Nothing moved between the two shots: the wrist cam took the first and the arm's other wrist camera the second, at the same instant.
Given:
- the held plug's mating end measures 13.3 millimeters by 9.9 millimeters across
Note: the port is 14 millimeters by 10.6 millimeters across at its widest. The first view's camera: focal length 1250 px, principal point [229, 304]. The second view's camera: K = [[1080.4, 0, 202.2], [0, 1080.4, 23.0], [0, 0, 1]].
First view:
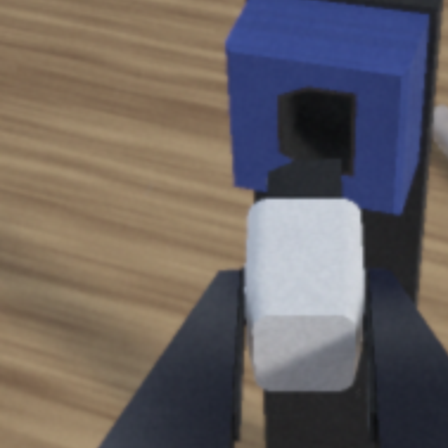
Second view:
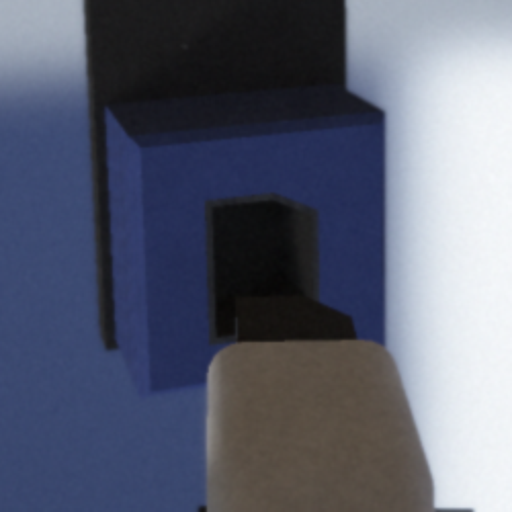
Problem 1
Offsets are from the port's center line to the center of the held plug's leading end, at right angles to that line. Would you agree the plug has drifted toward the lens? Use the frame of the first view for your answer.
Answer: Yes
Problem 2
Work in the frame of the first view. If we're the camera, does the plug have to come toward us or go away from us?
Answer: away from us
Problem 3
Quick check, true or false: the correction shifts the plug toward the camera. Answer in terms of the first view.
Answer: False
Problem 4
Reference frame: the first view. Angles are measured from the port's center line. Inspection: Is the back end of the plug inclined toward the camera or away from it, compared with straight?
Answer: The back end is inclined 6.9° toward the camera.
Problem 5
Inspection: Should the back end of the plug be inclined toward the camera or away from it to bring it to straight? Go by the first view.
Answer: The back end should be inclined 6.9° away from the camera.
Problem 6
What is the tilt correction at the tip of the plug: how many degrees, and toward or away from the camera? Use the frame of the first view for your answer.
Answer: 6.9° toward the camera
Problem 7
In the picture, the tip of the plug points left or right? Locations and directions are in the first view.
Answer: left
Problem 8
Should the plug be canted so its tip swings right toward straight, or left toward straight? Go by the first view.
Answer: Right
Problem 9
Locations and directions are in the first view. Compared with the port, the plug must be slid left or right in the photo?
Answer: Left
